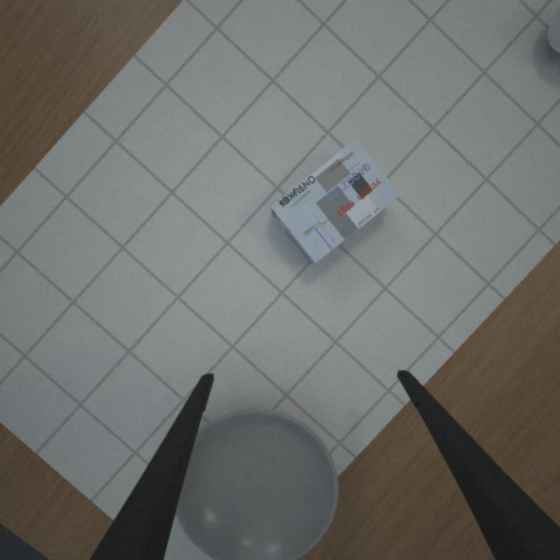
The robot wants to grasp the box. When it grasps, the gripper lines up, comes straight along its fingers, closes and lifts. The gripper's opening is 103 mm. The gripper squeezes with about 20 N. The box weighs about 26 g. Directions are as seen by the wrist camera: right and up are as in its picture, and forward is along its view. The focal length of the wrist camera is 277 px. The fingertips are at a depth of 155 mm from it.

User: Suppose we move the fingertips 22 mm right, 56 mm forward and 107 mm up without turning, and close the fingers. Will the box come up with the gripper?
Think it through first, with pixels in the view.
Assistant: Open fingertips: (260, 210) and (395, 208)
Their height above the table: 10 mm
Way in: clear.
The fingers overlap it by 18 mm from their tips.
Width at the pads: 86 mm
Once gripped, the pads press on it about 15° from head-on.
Weight: about 26 g
Center of mass: (332, 205)
The pads can hold that.
Answer: Yes.

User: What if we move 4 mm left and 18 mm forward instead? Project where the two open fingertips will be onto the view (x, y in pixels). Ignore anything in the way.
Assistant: (214, 365) and (378, 363)

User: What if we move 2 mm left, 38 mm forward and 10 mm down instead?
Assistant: (224, 371) and (371, 369)

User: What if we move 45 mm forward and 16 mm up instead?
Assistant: (229, 332) and (371, 330)
